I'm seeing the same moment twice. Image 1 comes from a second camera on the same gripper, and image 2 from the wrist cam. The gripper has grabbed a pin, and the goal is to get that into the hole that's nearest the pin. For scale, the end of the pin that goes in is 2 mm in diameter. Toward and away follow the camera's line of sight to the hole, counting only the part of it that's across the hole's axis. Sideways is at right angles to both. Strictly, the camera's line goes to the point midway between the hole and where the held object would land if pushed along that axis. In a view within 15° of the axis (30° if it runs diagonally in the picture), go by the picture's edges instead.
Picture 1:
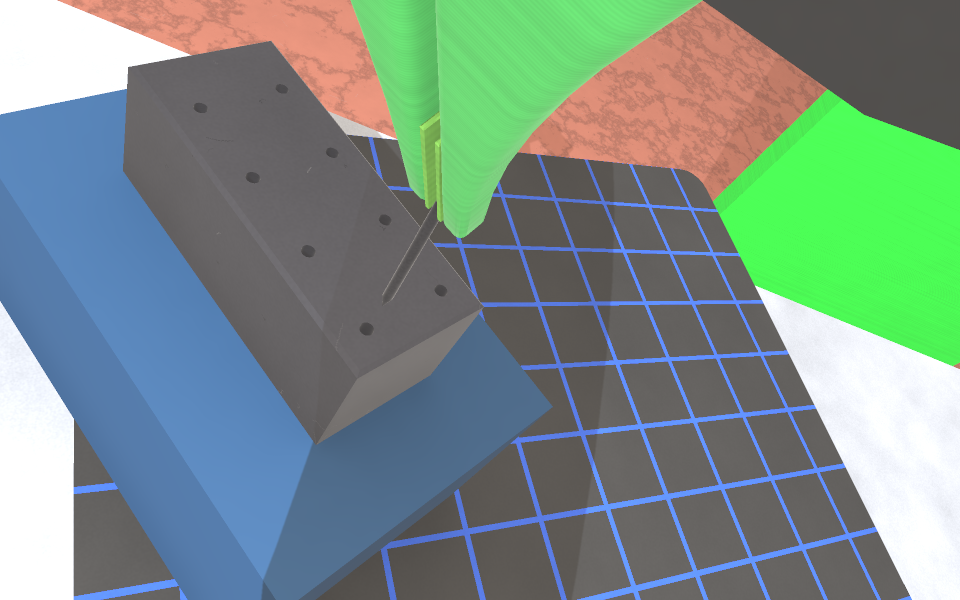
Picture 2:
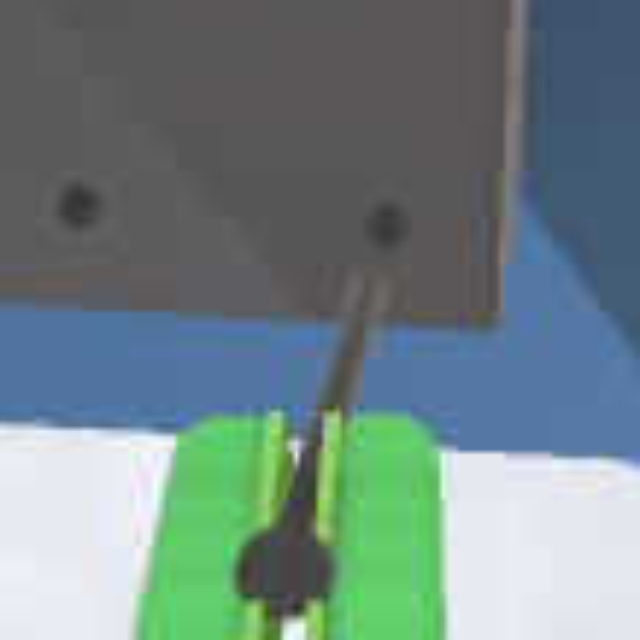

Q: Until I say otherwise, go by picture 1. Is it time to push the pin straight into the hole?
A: Yes. It's lined up and straight, so guide it straight in.
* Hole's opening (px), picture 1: [366, 329]
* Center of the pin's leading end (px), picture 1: [382, 304]
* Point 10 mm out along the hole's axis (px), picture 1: [382, 302]
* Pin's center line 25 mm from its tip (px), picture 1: [429, 224]
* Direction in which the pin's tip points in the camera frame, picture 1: [-0.40, 0.52, 0.75]
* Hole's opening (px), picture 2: [385, 225]
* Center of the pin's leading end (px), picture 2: [374, 268]
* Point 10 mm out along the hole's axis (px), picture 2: [370, 278]
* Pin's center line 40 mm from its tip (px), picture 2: [285, 568]
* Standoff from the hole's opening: 9.2 mm
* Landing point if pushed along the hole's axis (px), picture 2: [388, 219]
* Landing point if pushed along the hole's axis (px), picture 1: [368, 329]
